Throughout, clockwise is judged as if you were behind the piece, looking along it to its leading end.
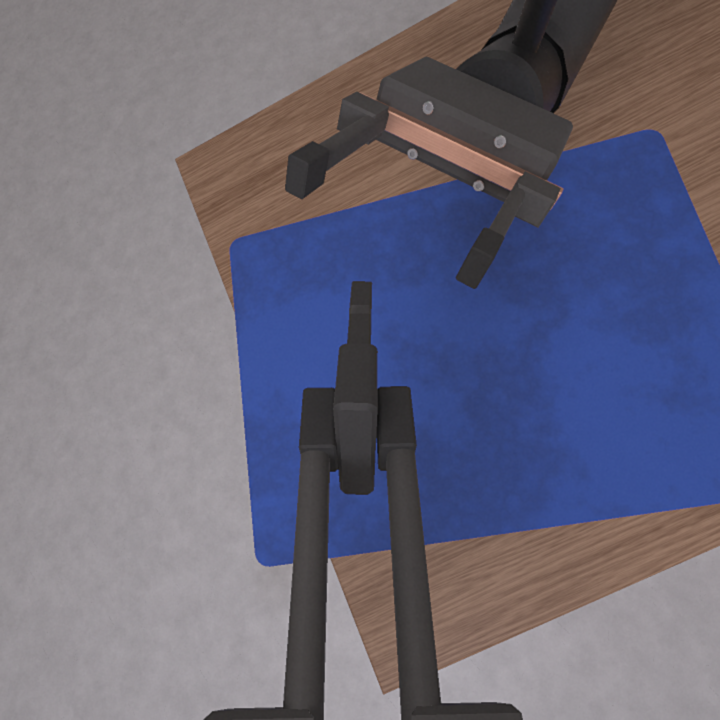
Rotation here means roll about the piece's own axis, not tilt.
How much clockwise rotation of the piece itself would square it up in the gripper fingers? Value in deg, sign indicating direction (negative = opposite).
0

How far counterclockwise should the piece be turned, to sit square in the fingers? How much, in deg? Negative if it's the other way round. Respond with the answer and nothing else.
0
